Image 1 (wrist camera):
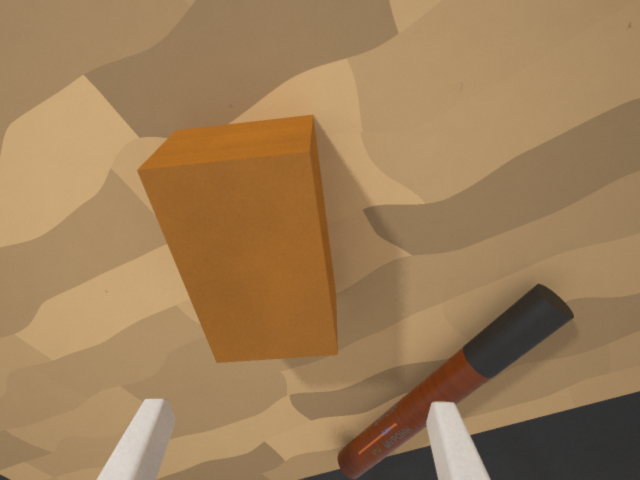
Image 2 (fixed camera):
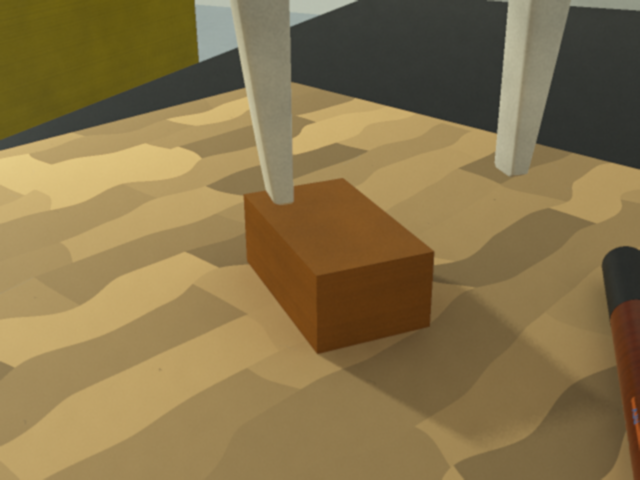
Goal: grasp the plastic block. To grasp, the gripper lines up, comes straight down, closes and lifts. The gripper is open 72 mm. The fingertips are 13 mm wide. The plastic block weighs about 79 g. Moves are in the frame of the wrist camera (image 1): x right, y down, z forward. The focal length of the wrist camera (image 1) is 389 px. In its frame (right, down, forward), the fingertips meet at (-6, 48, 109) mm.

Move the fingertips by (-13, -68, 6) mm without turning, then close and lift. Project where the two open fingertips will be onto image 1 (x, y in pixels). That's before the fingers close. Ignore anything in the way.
(135, 170) and (377, 171)

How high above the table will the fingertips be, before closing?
9 mm

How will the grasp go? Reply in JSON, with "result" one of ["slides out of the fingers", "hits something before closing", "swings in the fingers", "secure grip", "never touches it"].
{"result": "secure grip"}

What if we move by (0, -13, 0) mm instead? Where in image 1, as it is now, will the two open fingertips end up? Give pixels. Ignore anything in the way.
(171, 362) and (428, 365)
